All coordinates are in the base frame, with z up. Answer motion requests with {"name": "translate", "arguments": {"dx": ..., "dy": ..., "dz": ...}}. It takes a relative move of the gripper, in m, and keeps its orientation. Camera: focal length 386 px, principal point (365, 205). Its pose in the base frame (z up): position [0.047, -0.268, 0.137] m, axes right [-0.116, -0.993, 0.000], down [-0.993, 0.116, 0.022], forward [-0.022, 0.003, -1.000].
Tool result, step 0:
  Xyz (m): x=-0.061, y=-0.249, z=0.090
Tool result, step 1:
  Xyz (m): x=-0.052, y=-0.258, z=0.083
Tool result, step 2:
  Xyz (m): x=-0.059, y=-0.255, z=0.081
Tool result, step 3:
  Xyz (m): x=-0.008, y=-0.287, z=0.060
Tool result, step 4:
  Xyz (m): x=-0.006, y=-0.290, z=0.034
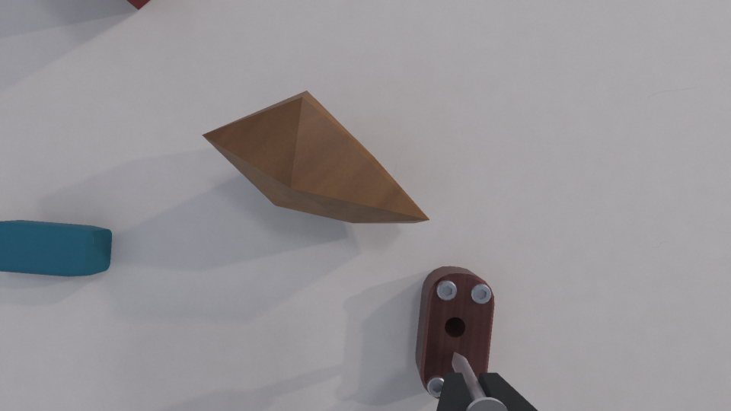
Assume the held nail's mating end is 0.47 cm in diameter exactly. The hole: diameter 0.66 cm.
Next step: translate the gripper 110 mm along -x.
{"name": "translate", "arguments": {"dx": -0.110, "dy": 0.000, "dz": 0.000}}
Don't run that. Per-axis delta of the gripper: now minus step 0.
x=0.055, y=-0.041, z=-0.056
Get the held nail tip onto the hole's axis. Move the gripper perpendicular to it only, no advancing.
{"name": "translate", "arguments": {"dx": 0.008, "dy": -0.001, "dz": 0.000}}
